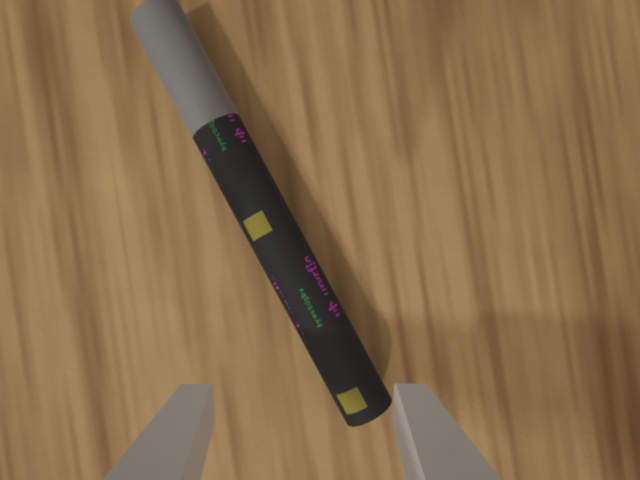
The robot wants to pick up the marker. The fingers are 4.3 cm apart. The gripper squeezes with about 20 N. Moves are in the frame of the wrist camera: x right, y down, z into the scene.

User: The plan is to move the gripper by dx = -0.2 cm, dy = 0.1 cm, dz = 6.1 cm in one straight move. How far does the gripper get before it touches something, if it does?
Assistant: About 2.7 cm

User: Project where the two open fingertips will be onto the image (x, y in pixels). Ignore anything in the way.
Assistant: (245, 346) and (363, 346)
